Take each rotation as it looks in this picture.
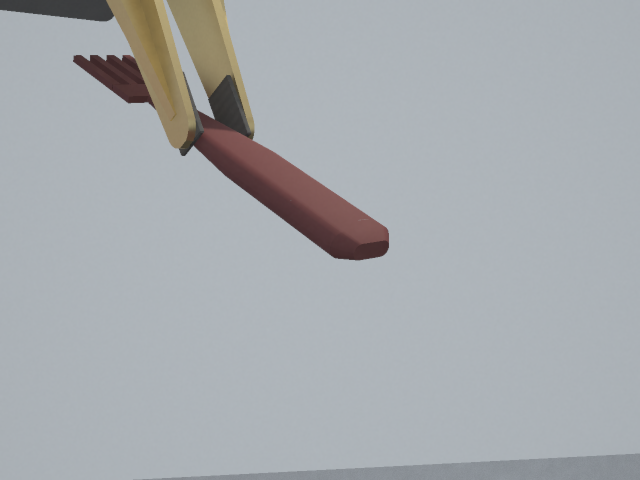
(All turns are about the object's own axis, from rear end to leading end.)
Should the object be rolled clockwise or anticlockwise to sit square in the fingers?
clockwise
